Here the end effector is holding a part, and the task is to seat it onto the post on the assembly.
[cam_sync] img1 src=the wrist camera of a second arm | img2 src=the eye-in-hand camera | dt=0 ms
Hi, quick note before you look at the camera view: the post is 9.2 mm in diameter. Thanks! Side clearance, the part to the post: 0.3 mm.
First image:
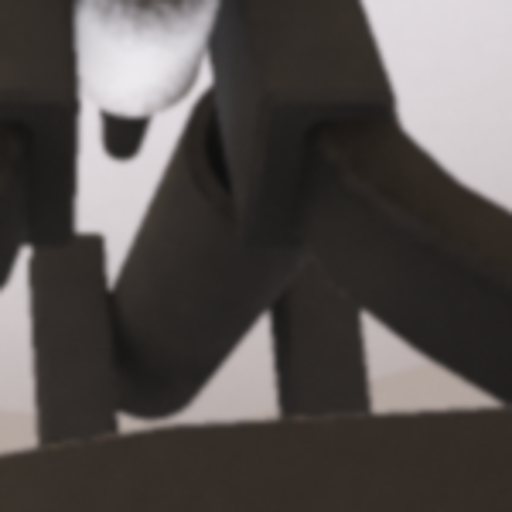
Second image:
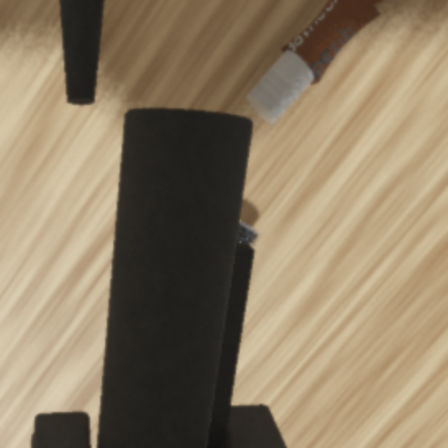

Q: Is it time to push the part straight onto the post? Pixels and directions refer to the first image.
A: No. Swing the part's tail end 5.5° to the right and 6.4° nearer to the camera, pivoting on its leading end. Move the part 10 mm to the left and 3 mm nearer to the camera. Then guide it straight on.
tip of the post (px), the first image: (121, 143)
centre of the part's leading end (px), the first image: (275, 147)
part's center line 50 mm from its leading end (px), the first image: (158, 339)
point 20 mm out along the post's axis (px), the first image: (104, 271)
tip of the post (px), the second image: (80, 101)
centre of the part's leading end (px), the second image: (188, 115)
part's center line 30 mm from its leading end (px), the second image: (155, 409)
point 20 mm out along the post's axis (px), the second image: (78, 312)
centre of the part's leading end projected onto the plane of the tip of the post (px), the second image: (189, 104)
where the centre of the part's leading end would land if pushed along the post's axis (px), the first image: (277, 139)
